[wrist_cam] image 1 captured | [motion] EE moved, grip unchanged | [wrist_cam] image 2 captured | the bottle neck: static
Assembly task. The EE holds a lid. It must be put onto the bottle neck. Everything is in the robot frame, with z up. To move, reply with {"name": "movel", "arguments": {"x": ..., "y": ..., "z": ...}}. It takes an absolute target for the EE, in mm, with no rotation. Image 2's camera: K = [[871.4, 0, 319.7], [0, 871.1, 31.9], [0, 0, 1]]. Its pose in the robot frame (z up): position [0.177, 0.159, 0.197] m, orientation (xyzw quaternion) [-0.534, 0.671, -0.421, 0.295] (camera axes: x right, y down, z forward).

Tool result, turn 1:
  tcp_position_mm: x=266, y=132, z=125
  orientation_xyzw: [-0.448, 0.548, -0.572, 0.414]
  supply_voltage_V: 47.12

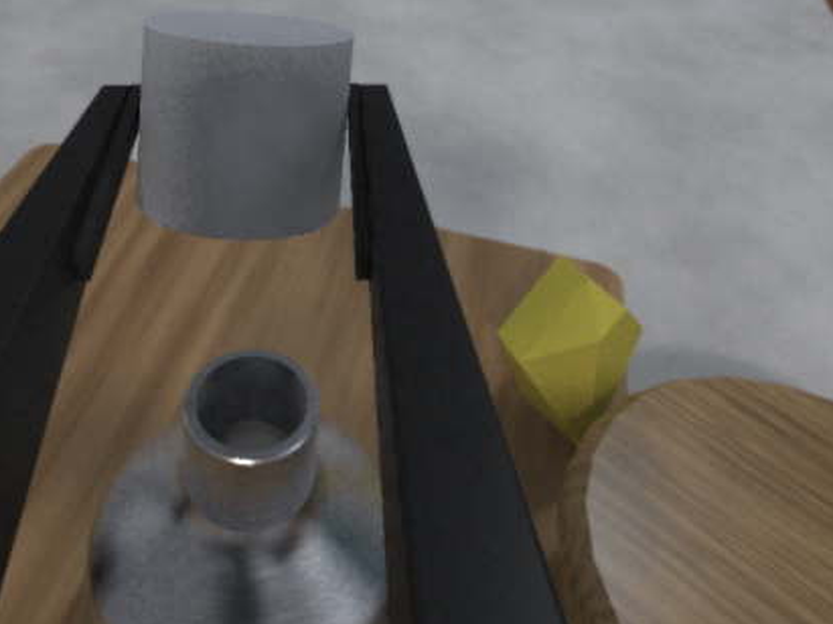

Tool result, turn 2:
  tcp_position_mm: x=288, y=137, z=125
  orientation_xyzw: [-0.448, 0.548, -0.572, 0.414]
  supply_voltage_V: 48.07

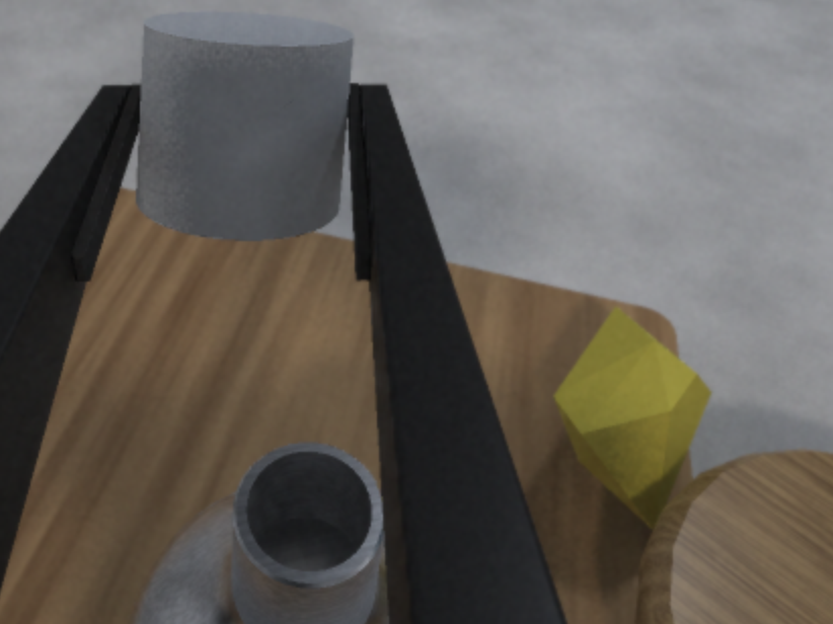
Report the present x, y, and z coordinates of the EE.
x=288, y=137, z=125

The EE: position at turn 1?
x=266, y=132, z=125

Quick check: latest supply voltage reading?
48.07 V

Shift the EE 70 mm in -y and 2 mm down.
{"name": "movel", "arguments": {"x": 288, "y": 67, "z": 123}}
